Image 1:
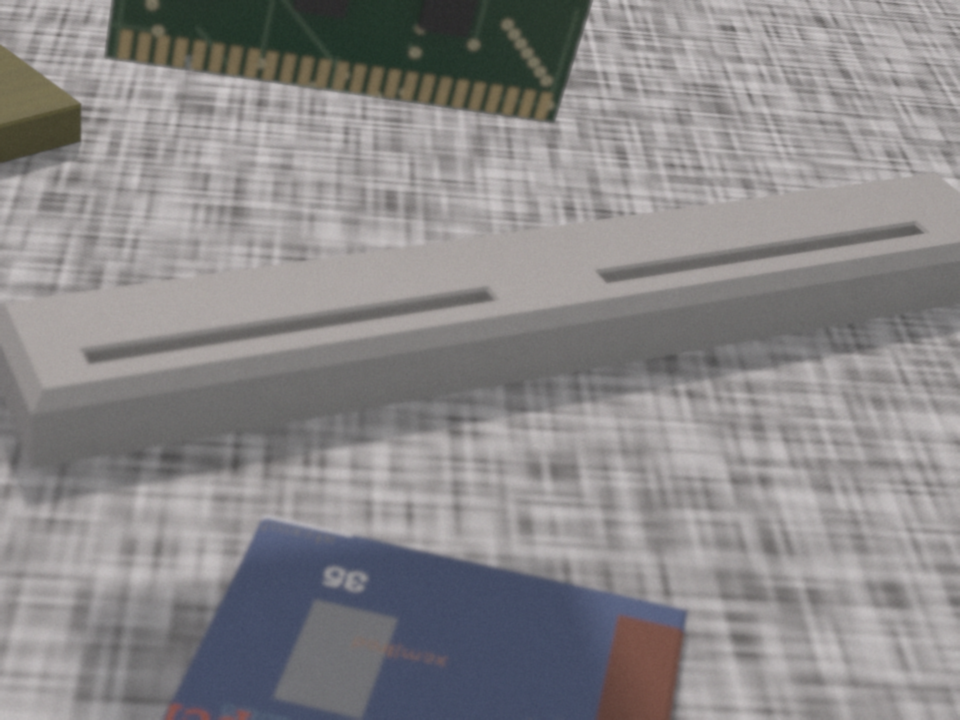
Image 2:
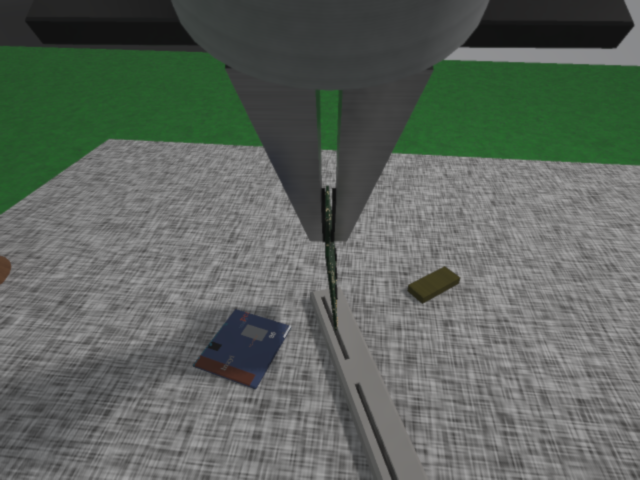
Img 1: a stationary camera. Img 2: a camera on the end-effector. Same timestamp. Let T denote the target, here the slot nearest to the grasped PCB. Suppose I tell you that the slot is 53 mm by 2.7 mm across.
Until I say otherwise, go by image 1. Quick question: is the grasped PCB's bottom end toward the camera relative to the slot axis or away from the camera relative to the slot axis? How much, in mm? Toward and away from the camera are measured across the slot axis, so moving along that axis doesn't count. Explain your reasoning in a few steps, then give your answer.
Image 1: leading end at (335, 89), slot at (298, 323)
Image 2: leading end at (335, 292), slot at (333, 325)
Let g be the gap along the axis, d the offset away from image 1's camera, and s the offset to the right in image 1
s ≈ 2.3 mm
In image 1 it looks 26.8 mm out along the axis: 0.84 g + 0.55 d = 26.8
In image 2 it looks 0.5 mm across the axis (right is positive): 1.0 d - 0.09 s = 0.5
Solving: g = 31.4 mm, d = 0.7 mm
Answer: Away, 0.7 mm
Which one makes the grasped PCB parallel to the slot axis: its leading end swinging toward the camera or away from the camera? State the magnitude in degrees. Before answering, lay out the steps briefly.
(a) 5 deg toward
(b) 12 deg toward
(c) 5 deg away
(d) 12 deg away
Leading end at (335, 89)
10 mm back along its center line: (353, 12)
If it were straight, that would be at (342, 7)
The difference has a component of 2.8 px toward the camera
At about 3.67 px/mm, that's 2.8 / 3.67 = 0.8 mm
Its upper end leans asin(0.8 / 10) = 5° that way, so its leading end points away from the camera
Answer: a
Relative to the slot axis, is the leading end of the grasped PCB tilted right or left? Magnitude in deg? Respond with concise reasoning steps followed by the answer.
Leading end at (335, 89)
10 mm back along its center line: (353, 12)
If it were straight, that would be at (342, 7)
The difference has a component of 11.3 px right
At about 9.08 px/mm, that's 11.3 / 9.08 = 1.2 mm
Its upper end leans asin(1.2 / 10) = 7° that way, so its leading end points left
Answer: Left, 7 deg
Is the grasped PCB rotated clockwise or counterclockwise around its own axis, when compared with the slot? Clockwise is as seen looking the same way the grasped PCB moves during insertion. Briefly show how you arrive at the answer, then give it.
Across its leading end, its midline runs from (110, 56) to (547, 119)
Matched to the slot, that would run from (118, 93) to (529, 85)
So it's rolled about 17° clockwise
Answer: Clockwise
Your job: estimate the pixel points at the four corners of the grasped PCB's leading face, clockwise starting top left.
(110, 52), (546, 116), (548, 123), (110, 60)
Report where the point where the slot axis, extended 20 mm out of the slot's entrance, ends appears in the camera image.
(309, 180)
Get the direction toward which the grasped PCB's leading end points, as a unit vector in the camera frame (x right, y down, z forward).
[-0.24, 0.76, 0.60]
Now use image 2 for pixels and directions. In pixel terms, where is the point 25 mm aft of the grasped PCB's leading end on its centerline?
(332, 263)
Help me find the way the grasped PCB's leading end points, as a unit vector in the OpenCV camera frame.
[0.08, 0.71, 0.70]
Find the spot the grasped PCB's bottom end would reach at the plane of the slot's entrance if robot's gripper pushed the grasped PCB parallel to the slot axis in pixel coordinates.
(334, 327)
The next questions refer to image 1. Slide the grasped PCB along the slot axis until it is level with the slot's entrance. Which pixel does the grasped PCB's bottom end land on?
(317, 321)
